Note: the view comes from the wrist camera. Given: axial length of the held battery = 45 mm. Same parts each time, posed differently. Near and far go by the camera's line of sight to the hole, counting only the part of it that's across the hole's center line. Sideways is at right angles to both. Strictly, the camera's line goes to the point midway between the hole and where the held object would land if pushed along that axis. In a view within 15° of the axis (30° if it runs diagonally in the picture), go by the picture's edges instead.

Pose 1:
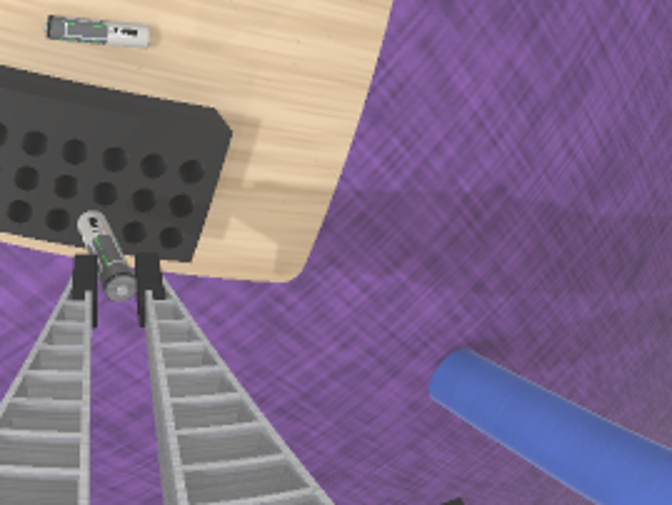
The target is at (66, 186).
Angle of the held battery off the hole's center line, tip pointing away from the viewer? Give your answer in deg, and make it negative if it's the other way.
0
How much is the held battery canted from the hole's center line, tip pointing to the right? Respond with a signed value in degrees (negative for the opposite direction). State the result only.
-10
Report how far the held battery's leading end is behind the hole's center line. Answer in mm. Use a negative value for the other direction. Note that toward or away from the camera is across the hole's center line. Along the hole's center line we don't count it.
1.1

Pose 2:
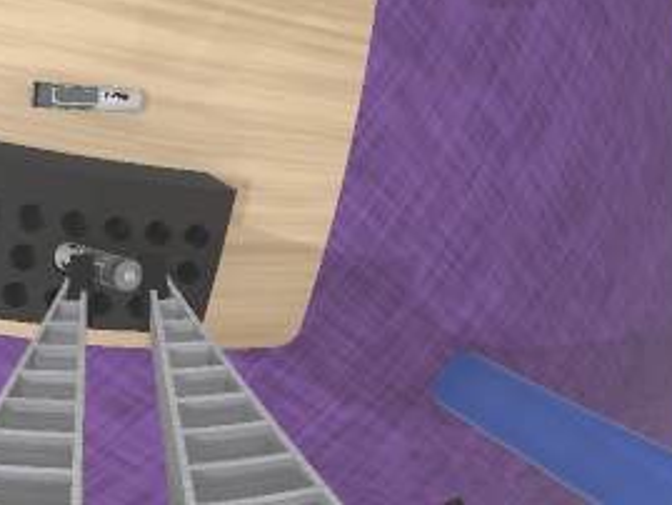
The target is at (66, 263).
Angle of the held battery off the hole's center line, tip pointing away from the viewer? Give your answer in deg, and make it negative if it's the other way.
7
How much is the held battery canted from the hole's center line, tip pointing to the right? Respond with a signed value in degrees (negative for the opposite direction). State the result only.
-19
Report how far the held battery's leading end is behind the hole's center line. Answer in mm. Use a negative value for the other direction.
-4.6

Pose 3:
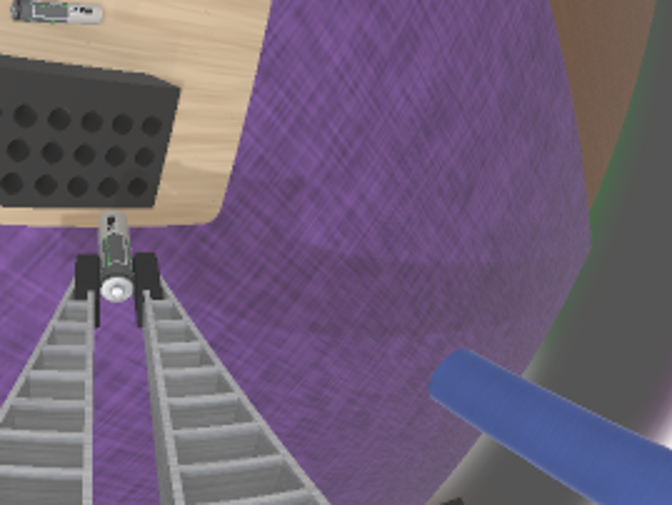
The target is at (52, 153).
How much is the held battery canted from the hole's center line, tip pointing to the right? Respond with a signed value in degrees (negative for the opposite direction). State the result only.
19
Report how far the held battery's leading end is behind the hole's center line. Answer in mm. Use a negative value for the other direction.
3.8

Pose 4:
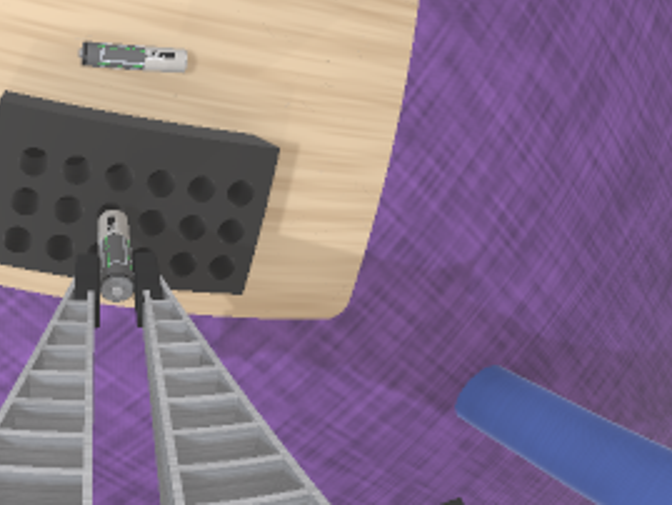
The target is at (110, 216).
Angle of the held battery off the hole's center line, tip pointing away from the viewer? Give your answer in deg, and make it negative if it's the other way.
-8
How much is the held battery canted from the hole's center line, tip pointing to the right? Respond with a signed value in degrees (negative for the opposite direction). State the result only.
7
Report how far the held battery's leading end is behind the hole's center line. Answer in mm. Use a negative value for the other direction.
-1.3

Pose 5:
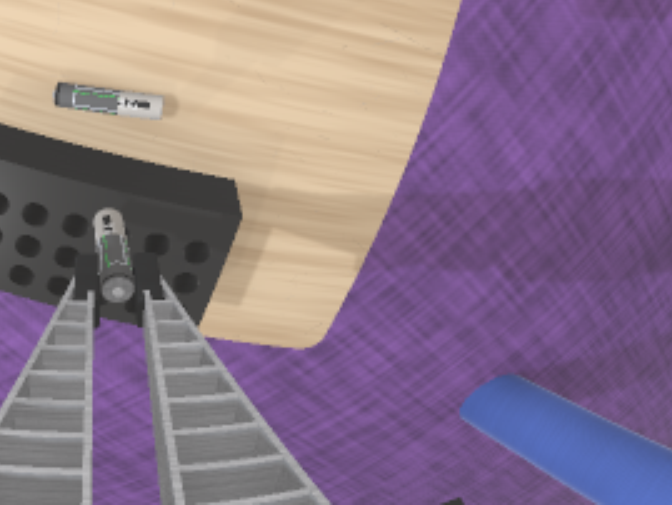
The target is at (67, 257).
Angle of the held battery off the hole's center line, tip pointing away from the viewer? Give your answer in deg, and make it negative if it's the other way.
3
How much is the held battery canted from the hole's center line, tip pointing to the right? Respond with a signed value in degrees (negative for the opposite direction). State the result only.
-10
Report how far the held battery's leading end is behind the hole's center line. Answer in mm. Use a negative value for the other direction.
-29.8

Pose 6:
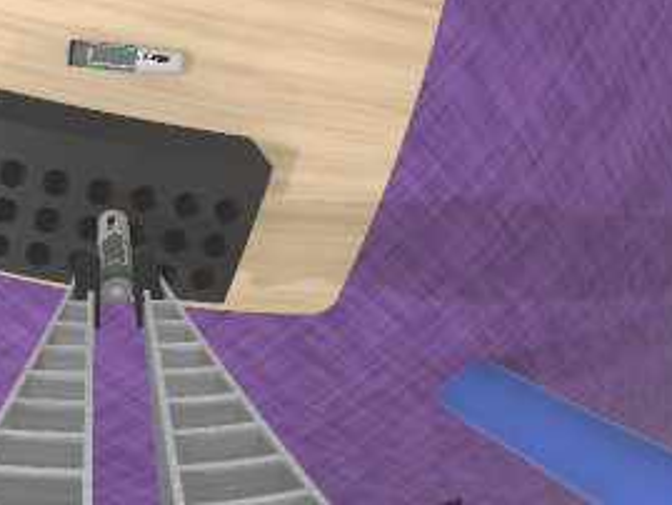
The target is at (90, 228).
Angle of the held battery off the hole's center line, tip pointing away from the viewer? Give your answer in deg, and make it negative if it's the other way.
1
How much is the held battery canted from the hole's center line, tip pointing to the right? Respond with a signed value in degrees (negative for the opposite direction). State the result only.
1
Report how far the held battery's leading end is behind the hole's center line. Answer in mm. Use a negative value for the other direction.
-4.4

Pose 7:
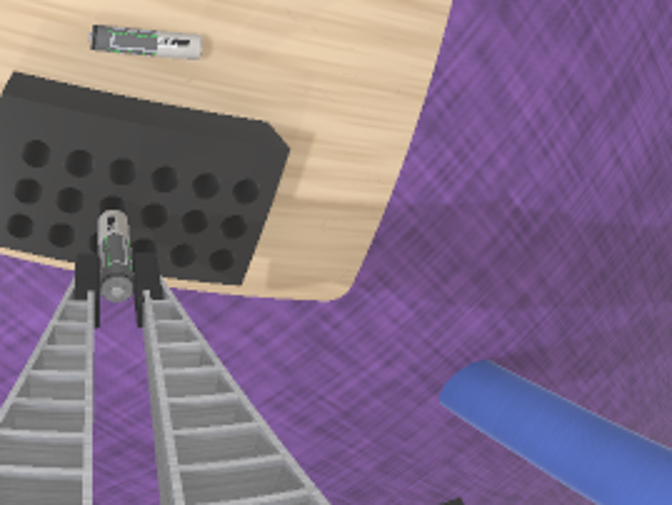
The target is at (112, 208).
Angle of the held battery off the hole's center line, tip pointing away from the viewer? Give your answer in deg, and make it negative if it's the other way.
0
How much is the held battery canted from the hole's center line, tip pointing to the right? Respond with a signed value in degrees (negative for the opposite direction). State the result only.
0
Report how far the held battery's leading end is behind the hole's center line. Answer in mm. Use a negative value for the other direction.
0.0

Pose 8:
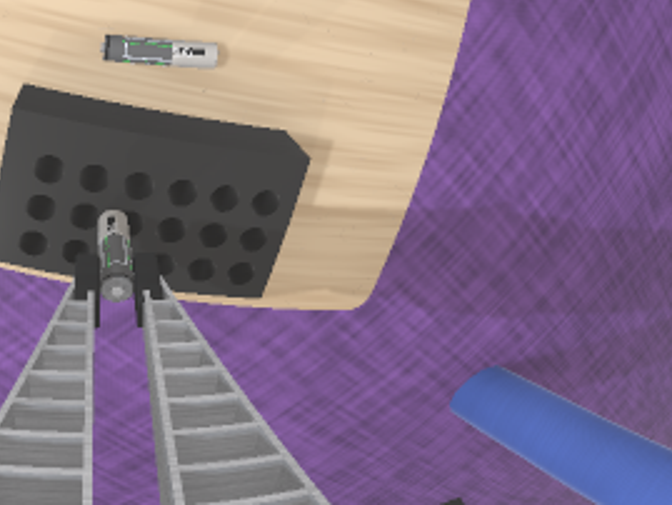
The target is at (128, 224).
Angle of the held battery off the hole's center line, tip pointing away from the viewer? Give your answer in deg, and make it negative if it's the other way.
-1
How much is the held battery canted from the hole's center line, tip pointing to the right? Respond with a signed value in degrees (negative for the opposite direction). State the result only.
0
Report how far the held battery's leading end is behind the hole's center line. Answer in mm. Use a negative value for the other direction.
-2.4
